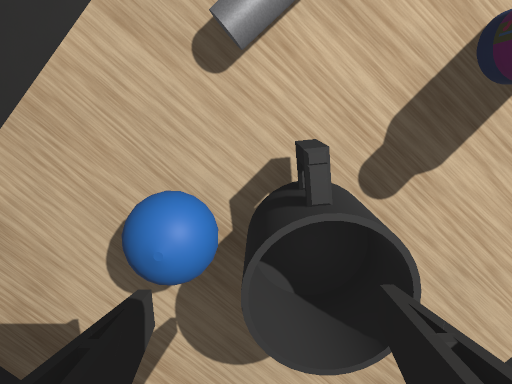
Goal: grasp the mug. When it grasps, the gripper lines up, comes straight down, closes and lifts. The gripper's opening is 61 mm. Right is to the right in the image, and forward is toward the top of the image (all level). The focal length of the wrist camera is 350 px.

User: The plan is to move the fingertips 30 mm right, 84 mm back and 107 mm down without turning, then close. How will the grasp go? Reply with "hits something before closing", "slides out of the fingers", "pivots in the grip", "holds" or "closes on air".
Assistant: slides out of the fingers

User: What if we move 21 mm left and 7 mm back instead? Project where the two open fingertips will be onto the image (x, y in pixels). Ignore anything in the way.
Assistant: (80, 331) and (300, 327)

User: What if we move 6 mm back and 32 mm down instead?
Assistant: (180, 274) and (348, 271)
